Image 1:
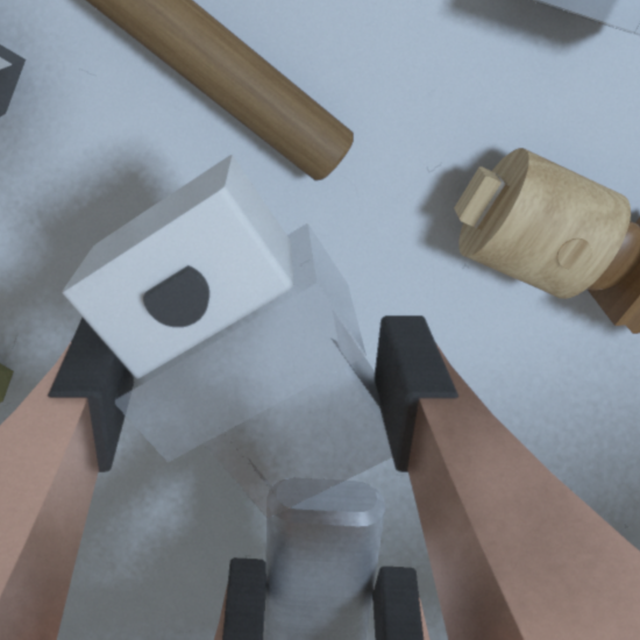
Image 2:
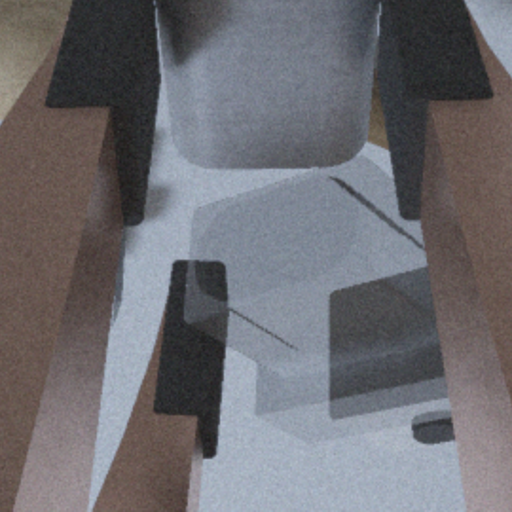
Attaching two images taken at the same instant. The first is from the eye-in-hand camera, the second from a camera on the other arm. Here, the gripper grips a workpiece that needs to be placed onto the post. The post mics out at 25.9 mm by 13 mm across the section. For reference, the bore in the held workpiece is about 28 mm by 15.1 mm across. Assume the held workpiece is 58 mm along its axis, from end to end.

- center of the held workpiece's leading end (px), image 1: (330, 455)
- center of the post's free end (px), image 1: (326, 494)
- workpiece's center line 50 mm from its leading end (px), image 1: (181, 259)
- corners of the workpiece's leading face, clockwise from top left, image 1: (266, 459), (391, 394), (408, 450), (265, 520)
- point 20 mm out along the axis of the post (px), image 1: (332, 423)
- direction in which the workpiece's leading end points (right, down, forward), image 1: [0.55, 0.76, 0.35]
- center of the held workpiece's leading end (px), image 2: (273, 238)
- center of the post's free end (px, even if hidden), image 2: (270, 136)
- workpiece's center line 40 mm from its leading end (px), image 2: (413, 336)
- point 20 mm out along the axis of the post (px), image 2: (271, 218)
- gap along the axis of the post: 16 mm
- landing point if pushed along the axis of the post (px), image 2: (272, 170)
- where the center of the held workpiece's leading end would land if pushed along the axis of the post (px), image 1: (326, 513)
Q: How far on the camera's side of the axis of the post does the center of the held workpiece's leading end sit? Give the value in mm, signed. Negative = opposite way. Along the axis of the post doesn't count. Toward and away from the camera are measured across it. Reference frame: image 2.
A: +5
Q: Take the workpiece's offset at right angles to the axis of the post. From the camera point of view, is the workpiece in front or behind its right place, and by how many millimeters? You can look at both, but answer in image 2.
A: In front, 5 mm
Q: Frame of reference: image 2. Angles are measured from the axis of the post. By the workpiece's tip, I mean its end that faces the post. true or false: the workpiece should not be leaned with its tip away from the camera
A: false
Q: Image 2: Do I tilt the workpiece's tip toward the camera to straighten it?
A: No.
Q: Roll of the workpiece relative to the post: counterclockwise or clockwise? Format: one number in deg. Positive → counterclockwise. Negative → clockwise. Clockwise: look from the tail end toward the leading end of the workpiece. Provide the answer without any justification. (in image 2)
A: +4
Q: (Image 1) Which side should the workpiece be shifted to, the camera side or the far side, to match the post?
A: The far side, 5 mm.
